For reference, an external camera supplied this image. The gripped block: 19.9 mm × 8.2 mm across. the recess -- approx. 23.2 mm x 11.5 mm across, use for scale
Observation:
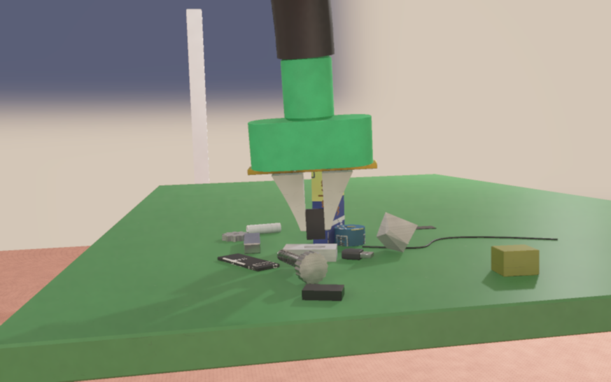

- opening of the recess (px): (314, 246)
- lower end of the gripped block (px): (316, 239)
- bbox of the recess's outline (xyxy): [303, 245, 325, 248]
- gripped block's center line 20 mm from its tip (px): (315, 220)
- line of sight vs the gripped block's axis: 81°
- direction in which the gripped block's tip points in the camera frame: [0.05, 1.00, 0.07]
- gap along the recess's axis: 9 mm
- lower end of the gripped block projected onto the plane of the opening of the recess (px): (316, 247)

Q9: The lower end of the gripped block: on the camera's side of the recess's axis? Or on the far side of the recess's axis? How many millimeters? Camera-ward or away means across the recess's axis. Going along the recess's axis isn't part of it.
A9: Hard to tell from this view: somewhere between 13 mm to the camera's side and 11 mm to the far side. I'd look again from closer, or from another side.
